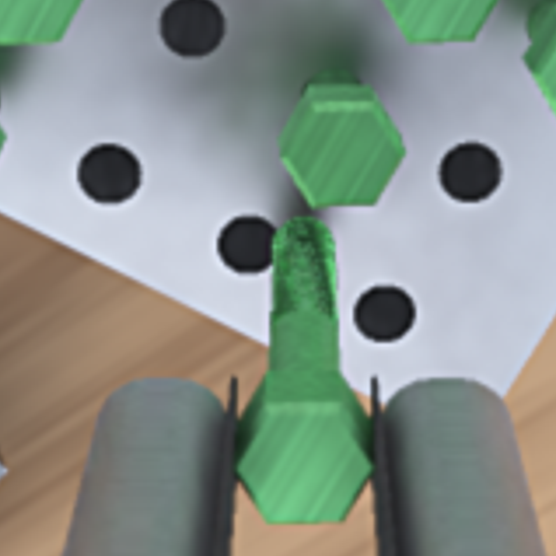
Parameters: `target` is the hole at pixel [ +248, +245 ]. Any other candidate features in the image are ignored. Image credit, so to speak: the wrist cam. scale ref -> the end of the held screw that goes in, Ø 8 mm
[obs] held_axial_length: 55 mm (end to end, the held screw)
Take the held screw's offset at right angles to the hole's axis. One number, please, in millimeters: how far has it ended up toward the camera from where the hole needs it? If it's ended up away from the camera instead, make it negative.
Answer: +0.8 mm

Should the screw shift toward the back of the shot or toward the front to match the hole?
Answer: Toward the back

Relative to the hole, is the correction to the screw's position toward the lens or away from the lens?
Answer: Away from the lens

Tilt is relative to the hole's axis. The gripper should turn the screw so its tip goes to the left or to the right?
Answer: So the tip goes to the left.

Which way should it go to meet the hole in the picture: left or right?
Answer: Left
